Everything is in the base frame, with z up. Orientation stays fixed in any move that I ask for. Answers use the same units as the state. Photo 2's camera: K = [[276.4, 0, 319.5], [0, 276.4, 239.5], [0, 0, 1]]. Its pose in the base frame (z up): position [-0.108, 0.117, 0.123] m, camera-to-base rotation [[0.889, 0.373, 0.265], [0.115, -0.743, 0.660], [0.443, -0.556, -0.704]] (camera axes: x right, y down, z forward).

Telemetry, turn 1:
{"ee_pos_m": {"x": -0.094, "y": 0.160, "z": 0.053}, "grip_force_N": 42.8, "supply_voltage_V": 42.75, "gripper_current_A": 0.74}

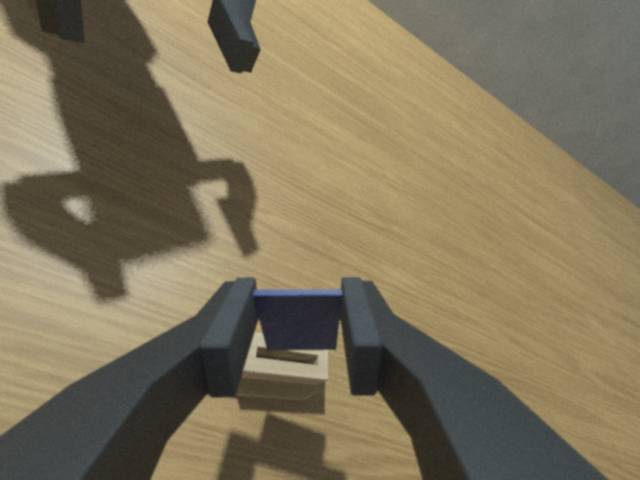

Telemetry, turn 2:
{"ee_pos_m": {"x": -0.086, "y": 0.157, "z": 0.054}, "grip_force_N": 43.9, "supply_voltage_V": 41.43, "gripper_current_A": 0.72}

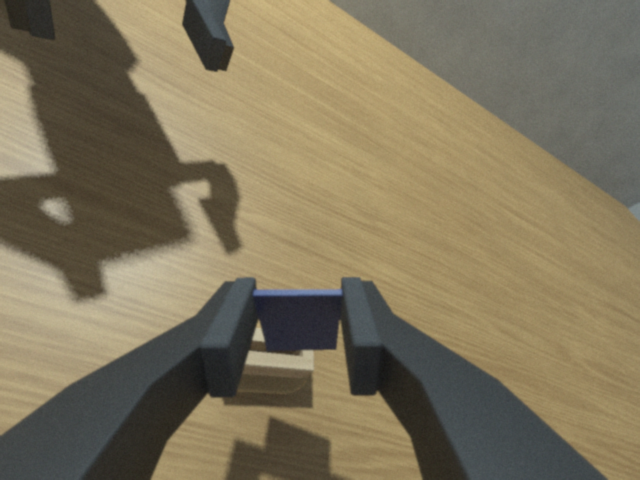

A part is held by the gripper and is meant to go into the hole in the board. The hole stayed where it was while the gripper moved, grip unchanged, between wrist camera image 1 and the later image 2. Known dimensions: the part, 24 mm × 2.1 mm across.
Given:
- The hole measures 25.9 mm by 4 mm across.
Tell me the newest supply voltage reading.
41.43 V

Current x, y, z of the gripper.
{"x": -0.086, "y": 0.157, "z": 0.054}
